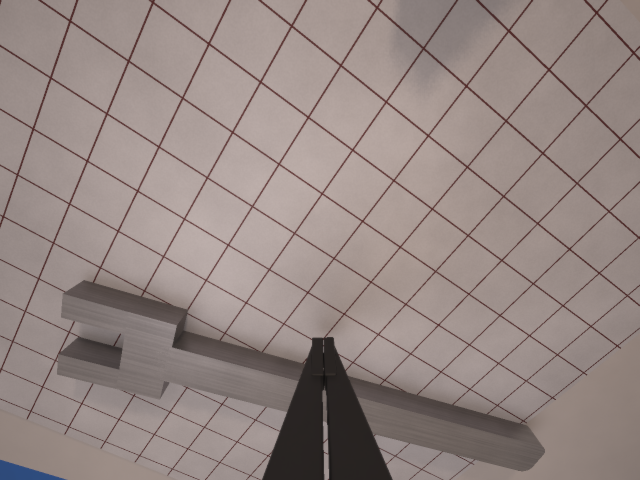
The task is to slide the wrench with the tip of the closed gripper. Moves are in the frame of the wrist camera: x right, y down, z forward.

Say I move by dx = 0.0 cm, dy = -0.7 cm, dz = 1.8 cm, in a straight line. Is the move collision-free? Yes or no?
No

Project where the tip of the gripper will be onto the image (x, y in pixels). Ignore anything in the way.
[322, 322]

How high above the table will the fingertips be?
-1.0 cm

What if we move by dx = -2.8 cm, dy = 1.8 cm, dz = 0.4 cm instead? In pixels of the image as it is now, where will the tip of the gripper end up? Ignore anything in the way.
[271, 374]

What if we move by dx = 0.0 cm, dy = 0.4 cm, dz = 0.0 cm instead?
[323, 352]

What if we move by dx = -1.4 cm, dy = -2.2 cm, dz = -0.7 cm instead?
[295, 306]
